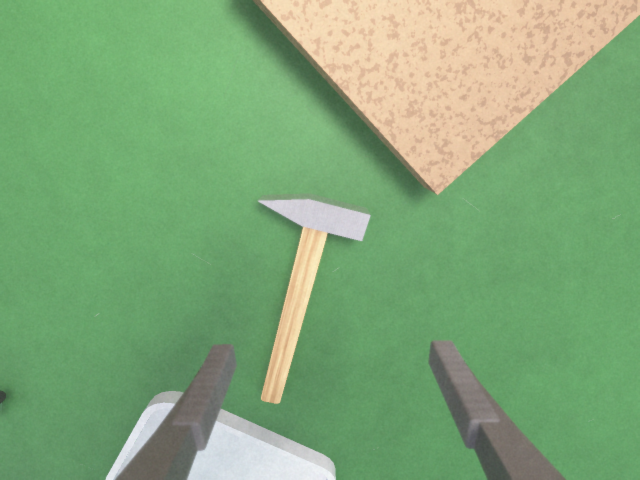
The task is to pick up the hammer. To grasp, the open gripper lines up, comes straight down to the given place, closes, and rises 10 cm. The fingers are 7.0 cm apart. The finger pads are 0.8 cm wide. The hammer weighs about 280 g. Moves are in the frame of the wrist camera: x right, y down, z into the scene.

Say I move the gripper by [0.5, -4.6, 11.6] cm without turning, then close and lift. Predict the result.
The fingers miss it, and close on air.

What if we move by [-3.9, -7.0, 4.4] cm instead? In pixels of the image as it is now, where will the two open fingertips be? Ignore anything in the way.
[184, 185] and [320, 180]

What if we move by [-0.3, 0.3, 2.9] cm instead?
[246, 336] and [398, 333]

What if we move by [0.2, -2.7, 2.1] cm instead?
[253, 275] and [414, 271]

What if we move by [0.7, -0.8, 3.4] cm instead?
[270, 311] and [417, 308]

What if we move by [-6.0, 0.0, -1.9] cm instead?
[18, 379] and [248, 376]

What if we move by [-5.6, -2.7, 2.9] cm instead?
[132, 272] and [282, 268]

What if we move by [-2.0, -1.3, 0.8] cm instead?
[191, 313] and [370, 309]

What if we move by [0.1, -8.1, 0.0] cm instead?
[237, 132] and [430, 125]
